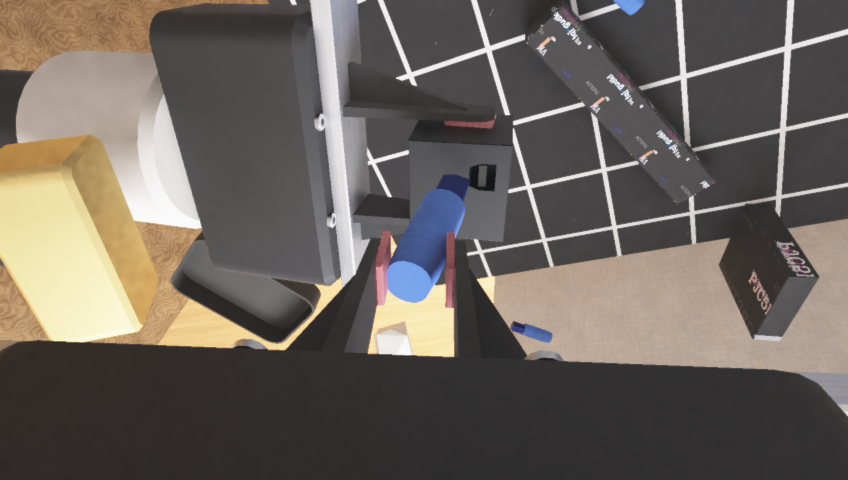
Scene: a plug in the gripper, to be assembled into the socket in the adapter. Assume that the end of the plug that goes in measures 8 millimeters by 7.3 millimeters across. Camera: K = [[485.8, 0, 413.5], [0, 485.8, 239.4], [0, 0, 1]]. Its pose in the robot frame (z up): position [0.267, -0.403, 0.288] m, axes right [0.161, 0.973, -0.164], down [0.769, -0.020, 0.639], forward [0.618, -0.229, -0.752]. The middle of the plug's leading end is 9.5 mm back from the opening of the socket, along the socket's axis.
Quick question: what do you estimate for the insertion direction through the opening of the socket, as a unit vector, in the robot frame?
[0.15, -0.01, -0.99]
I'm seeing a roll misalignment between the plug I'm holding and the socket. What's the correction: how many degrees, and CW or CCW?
14° CCW
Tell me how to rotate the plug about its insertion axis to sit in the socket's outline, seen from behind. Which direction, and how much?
Counterclockwise, 14 degrees
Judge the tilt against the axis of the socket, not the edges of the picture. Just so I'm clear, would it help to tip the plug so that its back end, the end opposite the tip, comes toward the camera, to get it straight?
Yes
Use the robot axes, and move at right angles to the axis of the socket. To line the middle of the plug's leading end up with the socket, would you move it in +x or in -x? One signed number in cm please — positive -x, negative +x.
-0.18
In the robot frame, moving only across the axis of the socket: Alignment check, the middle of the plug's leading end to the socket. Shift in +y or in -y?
+y
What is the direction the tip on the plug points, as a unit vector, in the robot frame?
[0.10, 0.12, -0.99]
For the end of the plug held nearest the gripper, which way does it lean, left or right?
left
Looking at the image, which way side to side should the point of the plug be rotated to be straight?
Left
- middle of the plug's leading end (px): (453, 187)
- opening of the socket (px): (482, 177)
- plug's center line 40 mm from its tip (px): (409, 278)
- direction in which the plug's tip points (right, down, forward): [0.29, -0.56, 0.78]
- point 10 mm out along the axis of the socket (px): (480, 192)
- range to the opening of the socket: 14.1 cm
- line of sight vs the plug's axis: 31 deg
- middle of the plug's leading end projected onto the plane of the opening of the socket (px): (457, 173)
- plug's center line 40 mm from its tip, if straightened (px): (432, 271)
